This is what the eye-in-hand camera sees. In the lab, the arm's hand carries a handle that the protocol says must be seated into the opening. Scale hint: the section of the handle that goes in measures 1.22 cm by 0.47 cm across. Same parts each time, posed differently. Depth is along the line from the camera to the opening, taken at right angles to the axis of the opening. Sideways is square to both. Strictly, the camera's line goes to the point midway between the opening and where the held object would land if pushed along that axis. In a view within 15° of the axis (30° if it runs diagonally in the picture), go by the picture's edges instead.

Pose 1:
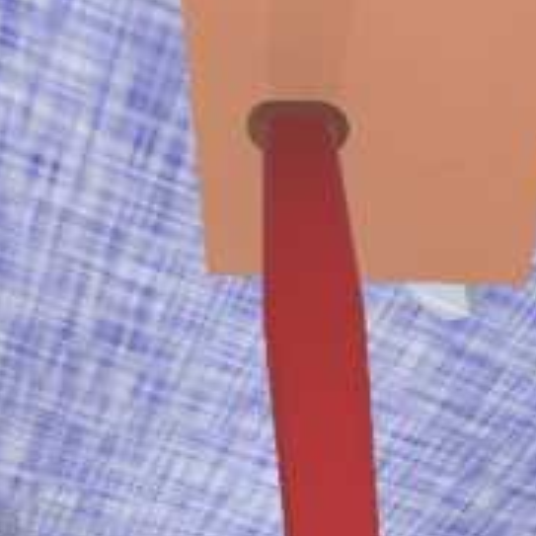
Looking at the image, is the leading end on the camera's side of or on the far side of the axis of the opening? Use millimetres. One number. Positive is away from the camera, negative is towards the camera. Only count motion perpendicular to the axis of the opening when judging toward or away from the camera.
-2.2

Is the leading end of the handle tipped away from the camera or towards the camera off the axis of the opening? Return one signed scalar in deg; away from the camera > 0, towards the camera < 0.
-3

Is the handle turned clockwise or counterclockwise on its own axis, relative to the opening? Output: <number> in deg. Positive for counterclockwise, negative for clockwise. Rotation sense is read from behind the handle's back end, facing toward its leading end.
-1

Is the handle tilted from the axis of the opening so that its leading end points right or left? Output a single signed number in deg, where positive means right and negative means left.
-8

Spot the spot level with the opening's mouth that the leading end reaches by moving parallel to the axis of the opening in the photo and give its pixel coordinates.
x=297, y=116

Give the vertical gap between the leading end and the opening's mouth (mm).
0.6

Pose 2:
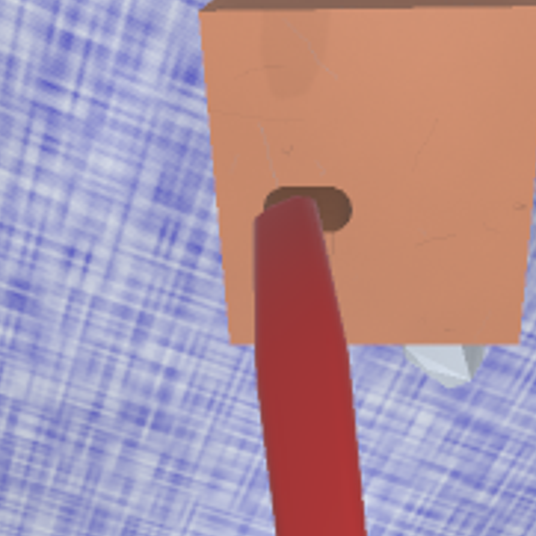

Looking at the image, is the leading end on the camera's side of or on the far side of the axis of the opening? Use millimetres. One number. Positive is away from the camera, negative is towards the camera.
-4.6

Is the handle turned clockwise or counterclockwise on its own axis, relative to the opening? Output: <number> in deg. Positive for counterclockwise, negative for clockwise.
22

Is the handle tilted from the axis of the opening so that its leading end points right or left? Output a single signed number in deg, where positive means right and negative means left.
-8

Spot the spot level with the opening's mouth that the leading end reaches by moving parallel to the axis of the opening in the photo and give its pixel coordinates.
x=289, y=184

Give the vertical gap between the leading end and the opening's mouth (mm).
11.5

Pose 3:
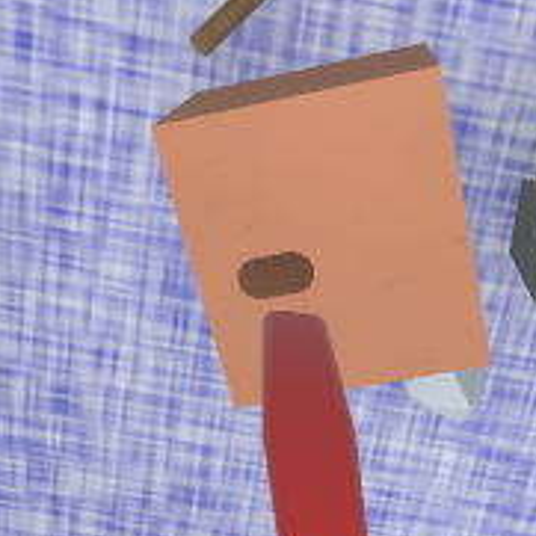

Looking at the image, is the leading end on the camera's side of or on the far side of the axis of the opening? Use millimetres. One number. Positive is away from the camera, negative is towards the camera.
-4.1

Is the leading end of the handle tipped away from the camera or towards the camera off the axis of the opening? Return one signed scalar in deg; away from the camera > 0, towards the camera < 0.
10

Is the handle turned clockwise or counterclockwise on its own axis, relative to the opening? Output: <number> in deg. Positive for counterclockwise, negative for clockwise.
-22

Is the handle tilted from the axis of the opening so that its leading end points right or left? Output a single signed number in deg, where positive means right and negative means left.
-5

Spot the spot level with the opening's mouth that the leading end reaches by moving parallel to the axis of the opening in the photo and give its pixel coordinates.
x=305, y=265

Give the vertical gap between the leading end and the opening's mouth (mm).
26.8

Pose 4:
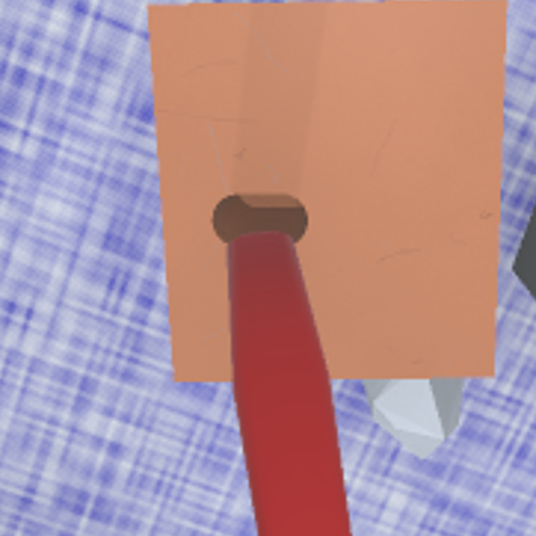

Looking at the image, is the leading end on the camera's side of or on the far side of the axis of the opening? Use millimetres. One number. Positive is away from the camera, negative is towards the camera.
3.0

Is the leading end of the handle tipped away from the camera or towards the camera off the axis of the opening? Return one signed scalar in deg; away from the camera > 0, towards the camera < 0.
-4

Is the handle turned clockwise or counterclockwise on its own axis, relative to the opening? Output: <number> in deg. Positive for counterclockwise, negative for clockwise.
3

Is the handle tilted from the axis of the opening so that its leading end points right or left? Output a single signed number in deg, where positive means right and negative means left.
-11

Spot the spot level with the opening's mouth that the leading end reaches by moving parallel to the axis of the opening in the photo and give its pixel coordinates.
x=259, y=237

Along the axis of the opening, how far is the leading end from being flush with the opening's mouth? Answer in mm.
Unclear from nearly end-on: probably 0 to 12 mm. A look from the side would settle it.

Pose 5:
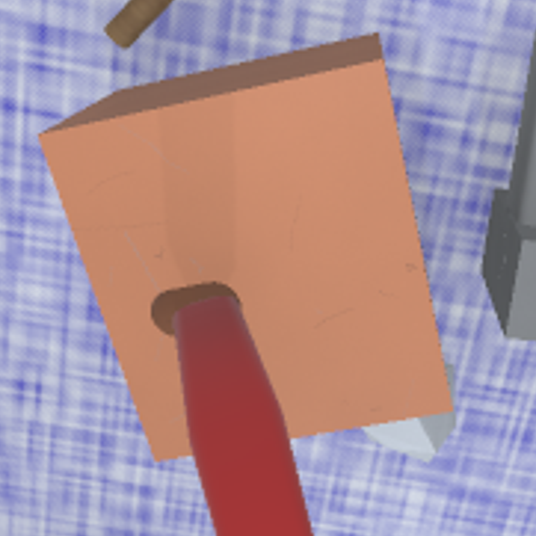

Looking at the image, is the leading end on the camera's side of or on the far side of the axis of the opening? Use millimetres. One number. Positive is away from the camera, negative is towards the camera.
-2.5

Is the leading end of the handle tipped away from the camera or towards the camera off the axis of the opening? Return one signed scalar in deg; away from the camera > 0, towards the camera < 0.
14

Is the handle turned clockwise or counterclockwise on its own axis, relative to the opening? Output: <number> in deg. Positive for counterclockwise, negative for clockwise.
-1

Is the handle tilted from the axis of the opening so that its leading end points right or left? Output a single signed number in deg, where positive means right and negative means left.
-12

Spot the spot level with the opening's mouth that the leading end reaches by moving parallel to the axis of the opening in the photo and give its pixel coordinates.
x=206, y=301

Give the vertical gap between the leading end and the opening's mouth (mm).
2.2

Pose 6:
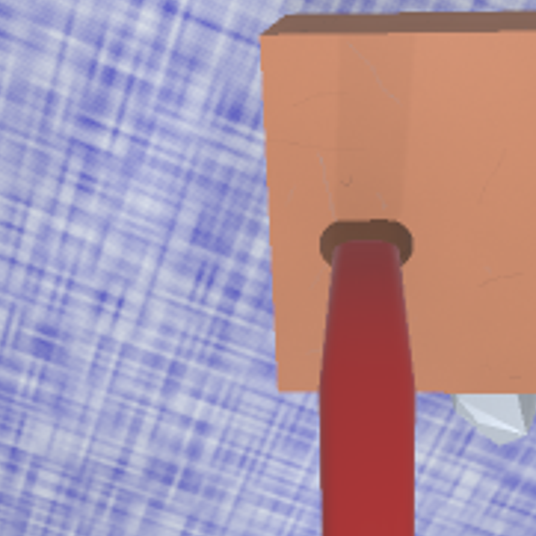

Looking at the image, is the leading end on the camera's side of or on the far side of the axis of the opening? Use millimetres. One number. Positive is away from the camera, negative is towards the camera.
0.0

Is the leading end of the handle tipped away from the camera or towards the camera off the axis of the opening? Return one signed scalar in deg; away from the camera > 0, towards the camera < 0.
0

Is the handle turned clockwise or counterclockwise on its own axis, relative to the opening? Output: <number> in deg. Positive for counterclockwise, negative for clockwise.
0

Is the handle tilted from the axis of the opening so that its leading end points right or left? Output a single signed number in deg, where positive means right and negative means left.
0

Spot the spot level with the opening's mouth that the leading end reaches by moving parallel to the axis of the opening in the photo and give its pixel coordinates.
x=366, y=245

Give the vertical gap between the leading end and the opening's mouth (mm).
0.7

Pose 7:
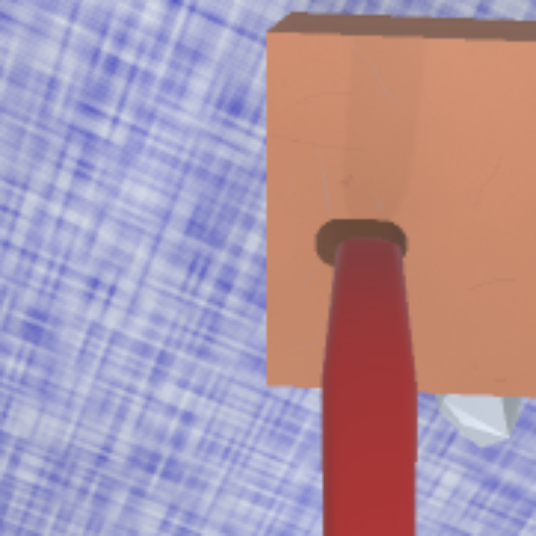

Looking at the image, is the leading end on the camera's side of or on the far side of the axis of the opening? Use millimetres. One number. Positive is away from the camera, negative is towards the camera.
-0.8

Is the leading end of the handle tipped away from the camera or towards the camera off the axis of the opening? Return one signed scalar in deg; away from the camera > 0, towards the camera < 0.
0

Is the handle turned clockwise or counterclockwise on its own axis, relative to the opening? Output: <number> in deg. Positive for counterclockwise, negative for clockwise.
0

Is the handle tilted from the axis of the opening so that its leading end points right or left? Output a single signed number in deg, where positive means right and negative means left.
0

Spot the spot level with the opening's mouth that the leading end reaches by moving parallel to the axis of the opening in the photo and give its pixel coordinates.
x=368, y=240

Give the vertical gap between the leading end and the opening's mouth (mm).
2.6
